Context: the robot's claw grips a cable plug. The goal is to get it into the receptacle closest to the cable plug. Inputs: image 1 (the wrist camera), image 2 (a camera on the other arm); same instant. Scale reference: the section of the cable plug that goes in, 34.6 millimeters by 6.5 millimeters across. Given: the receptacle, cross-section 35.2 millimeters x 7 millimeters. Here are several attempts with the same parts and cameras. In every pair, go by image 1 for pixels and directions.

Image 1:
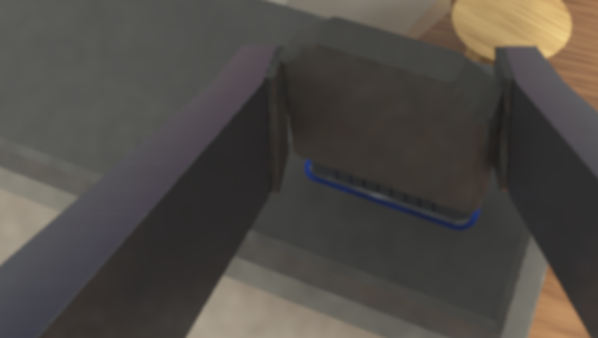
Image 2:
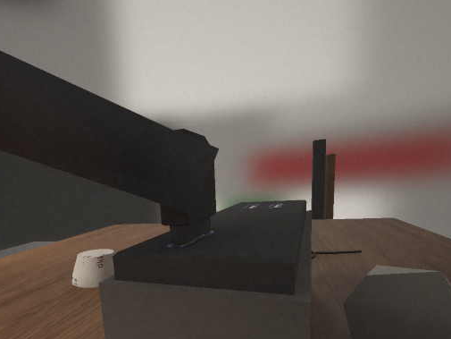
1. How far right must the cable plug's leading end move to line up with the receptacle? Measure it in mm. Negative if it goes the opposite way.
0.0
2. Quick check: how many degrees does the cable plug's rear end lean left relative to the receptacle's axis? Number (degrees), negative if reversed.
0.3

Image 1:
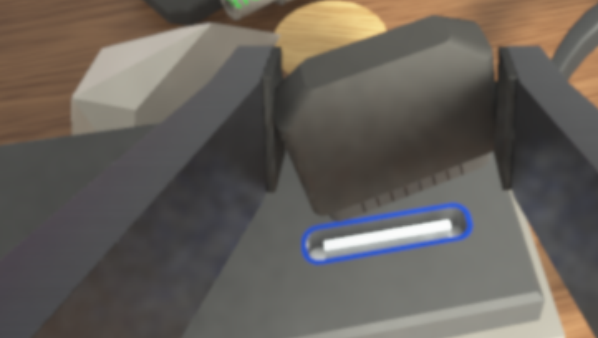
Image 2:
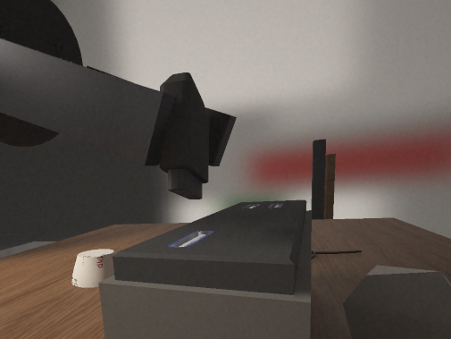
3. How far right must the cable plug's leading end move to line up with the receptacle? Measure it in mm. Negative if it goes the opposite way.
-4.3
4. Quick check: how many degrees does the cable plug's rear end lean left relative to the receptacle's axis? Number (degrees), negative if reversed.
9.4

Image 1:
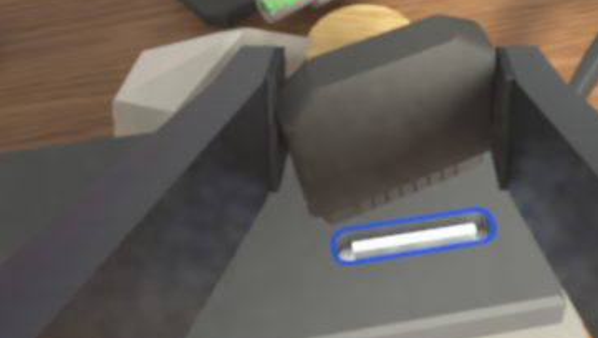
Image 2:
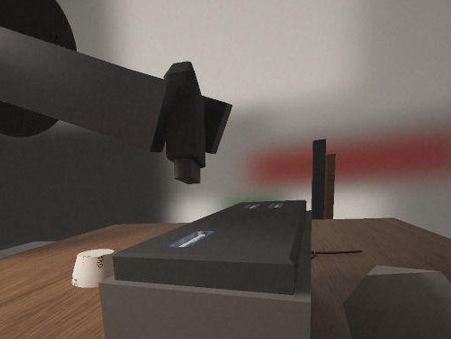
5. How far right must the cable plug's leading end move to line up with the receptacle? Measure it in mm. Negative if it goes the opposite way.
2.2
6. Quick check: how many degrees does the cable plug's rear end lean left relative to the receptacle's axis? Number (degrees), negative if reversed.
4.3

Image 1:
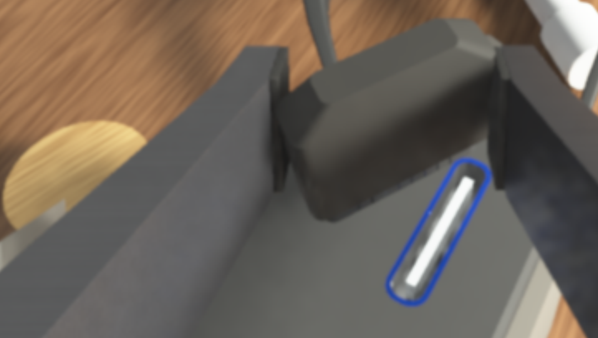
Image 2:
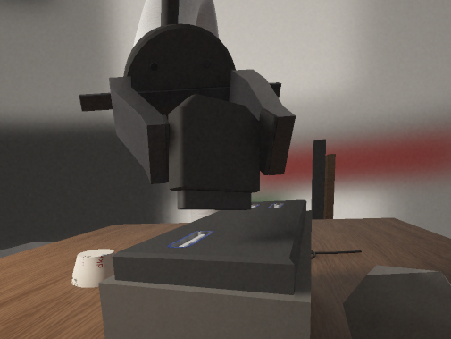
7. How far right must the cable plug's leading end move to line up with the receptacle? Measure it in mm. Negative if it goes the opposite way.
9.5
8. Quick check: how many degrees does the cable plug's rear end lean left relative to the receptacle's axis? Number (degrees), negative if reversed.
3.3
